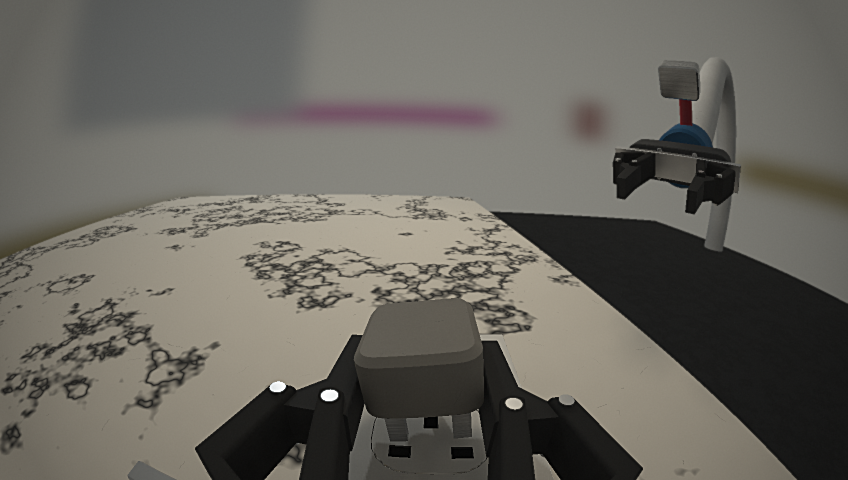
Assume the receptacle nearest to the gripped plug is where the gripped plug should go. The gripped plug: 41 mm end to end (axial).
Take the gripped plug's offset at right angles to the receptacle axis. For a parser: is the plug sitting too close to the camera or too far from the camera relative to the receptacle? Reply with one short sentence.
It is too far from the camera.
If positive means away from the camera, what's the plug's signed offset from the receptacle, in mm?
+3.1 mm
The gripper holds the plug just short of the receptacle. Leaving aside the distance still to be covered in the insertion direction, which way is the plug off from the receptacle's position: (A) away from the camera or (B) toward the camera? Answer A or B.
A
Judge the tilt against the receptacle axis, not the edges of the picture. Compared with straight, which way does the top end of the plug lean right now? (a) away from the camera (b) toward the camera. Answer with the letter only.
a
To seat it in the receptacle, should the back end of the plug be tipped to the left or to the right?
right
